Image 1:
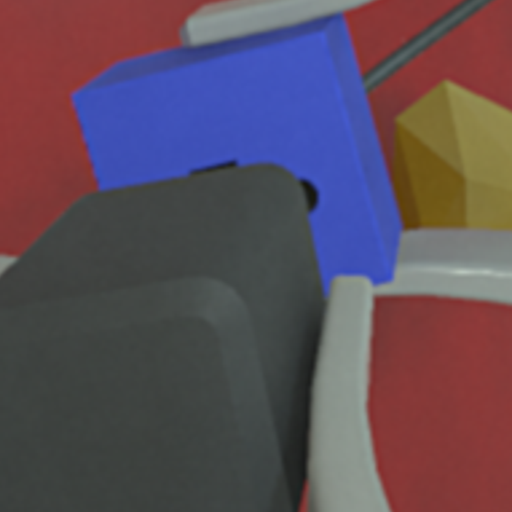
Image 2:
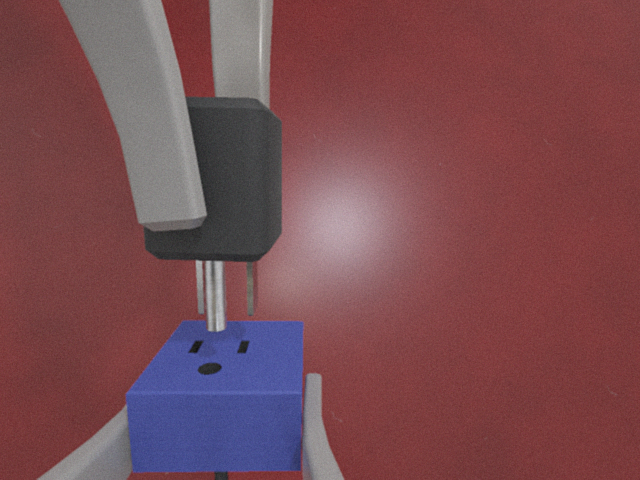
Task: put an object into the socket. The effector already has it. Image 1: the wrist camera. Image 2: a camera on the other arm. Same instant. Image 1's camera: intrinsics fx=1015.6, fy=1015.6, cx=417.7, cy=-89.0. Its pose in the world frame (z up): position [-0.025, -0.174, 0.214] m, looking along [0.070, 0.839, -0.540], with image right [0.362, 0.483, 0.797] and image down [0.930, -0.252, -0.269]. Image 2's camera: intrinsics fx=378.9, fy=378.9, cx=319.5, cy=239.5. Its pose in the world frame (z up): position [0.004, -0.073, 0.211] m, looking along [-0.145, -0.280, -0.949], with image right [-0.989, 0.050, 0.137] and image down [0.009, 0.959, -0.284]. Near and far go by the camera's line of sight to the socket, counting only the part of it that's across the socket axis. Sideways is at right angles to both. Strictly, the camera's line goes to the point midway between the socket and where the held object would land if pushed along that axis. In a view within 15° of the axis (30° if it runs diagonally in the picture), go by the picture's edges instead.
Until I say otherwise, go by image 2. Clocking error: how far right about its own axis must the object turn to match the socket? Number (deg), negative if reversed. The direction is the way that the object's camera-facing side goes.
4
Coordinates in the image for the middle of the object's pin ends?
(223,318)
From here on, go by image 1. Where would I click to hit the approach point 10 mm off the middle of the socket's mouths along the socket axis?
(245,235)
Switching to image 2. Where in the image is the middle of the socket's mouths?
(215,356)
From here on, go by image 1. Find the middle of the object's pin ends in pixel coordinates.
(240,218)
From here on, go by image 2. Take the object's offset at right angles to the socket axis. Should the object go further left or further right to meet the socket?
left
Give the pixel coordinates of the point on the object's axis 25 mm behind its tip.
(220,220)
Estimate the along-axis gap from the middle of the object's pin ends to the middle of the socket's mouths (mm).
10.3
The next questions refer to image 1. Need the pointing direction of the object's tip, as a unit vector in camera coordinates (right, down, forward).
[0.05, -0.09, 0.99]
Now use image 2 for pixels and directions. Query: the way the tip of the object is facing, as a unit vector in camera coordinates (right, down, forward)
[-0.02, 0.98, 0.20]
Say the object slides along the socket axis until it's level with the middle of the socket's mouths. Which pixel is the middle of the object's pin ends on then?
(224,356)
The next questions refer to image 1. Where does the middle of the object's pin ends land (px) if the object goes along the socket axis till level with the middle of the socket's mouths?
(256,190)
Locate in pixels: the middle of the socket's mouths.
(260,206)
